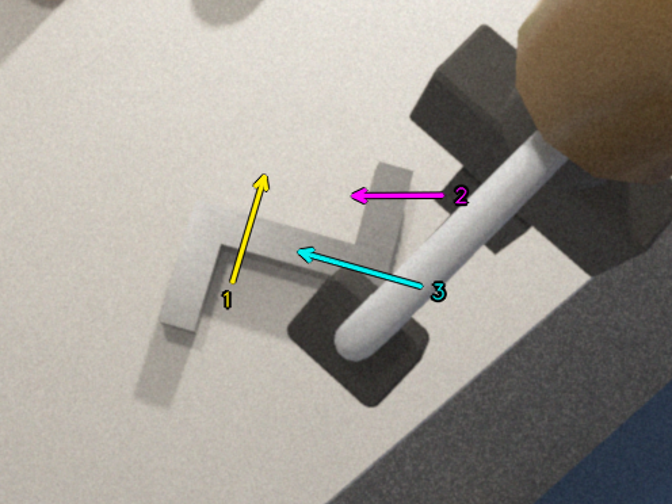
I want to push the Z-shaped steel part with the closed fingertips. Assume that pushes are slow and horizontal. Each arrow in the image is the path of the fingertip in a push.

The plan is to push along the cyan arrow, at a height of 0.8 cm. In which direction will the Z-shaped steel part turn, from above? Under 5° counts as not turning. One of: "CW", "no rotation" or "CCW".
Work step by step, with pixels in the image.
The push goes from (420, 286) to (300, 252).
In the image, it goes mostly left.
The center of mass is at (288, 247).
The push's line passes through the center of mass.
Pushing left, through the center of mass, slides it with almost no turn.
Answer: no rotation
